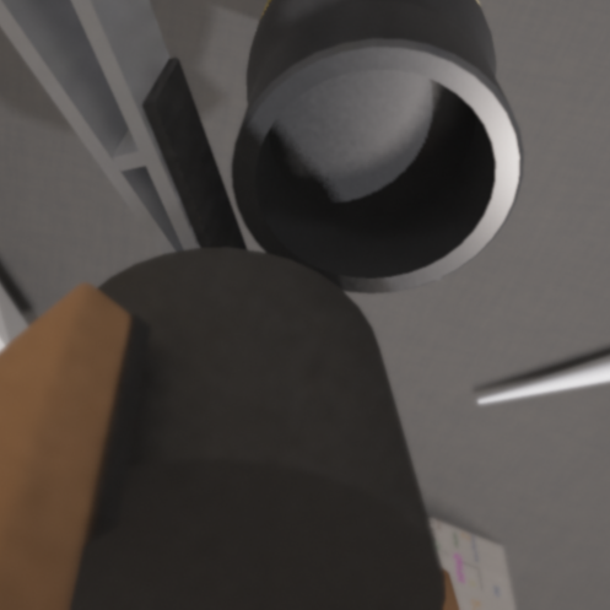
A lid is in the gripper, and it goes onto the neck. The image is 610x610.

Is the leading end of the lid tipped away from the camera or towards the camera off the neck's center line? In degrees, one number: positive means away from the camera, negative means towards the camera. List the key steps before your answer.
If it were straight, the lid would be seen about 47° from end-on
It's seen about 44° from end-on
Its rear end leans 47 - 44 = 3° towards the camera, so its leading end points away from the camera
=> 3

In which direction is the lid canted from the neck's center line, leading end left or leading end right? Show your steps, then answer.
Leading end at [219, 382]
20 mm back along its center line: [216, 520]
If it were straight, that would be at [188, 522]
The difference has a component of 27.9 px right
At about 9.69 px/mm, that's 27.9 / 9.69 = 2.9 mm
Its rear end leans asin(2.9 / 20) = 8° that way, so its leading end points left
=> left

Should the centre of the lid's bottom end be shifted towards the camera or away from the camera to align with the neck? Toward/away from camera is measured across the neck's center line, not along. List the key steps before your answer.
Leading end at [219, 382], neck at [371, 184]
Gap along the axis ≈ 13.8 mm
Pushed straight on, it lands at [235, 313]
Its miss has a component of 142.5 px away from the camera
Scale that way ≈ 6.15 px/mm
Offset = 142.5 / 6.15 = 23.2 mm
=> towards
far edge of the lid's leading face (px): [215, 486]
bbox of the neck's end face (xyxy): [236, 47, 517, 292]
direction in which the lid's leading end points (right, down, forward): [0.01, -0.54, 0.84]
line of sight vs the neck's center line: 29 deg
